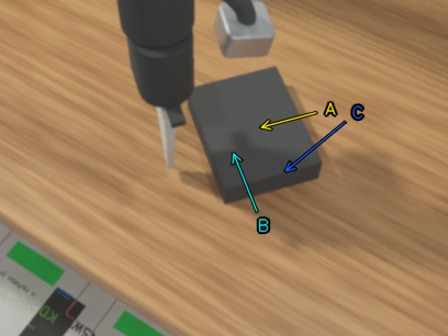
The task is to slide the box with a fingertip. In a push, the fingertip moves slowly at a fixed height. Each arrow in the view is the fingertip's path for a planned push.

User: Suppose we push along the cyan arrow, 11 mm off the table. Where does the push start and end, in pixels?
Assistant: From [256, 211] to [233, 153]

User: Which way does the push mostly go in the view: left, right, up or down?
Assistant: up

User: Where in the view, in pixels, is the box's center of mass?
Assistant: [251, 132]

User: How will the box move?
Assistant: It slides, and turns clockwise by about 15° (seen from above).
